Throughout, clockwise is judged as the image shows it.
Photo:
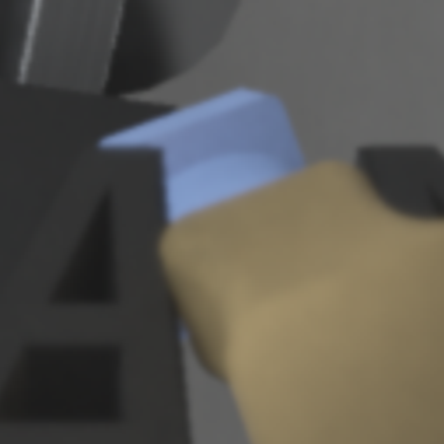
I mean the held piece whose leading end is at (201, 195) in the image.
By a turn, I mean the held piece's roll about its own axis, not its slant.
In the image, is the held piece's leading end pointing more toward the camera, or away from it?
away

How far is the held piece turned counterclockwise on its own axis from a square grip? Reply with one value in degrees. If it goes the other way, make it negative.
20
